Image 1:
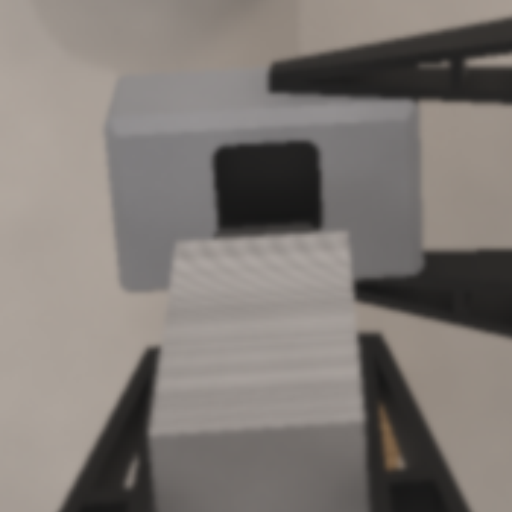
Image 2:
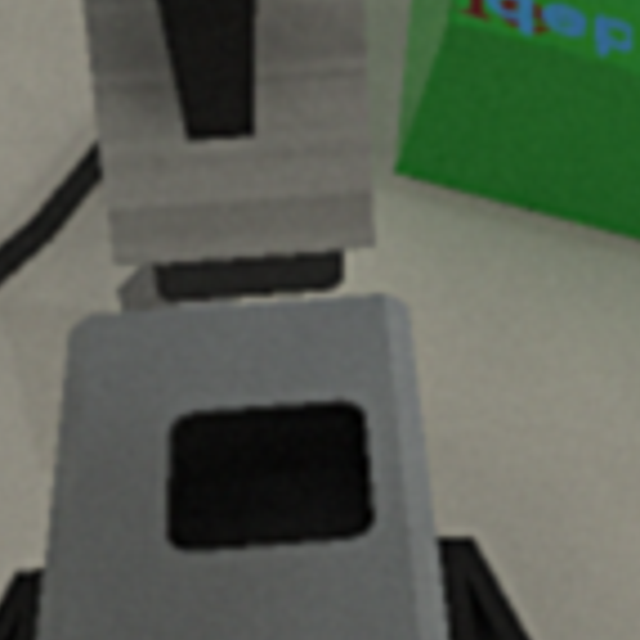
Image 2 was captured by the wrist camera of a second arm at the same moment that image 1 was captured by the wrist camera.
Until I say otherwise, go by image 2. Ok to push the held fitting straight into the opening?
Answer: Yes. It's lined up and straight, so guide it straight in.
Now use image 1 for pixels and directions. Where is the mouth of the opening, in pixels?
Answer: [268, 190]
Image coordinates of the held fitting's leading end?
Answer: [266, 268]
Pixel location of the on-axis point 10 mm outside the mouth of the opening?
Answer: [267, 227]
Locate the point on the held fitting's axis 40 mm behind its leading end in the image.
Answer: [262, 487]
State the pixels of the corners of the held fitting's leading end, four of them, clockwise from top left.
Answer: [215, 229], [312, 223], [316, 306], [222, 312]
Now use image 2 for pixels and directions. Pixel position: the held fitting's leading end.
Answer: [250, 243]
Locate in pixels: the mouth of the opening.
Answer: [269, 472]
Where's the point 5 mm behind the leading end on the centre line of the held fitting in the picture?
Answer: [245, 182]
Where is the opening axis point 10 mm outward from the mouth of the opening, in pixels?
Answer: [260, 362]
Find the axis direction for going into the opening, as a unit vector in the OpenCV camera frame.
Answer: [0.03, 0.88, 0.47]
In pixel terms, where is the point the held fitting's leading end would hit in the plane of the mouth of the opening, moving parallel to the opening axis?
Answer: [269, 472]
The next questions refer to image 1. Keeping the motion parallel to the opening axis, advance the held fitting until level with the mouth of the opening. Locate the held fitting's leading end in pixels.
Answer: [268, 190]
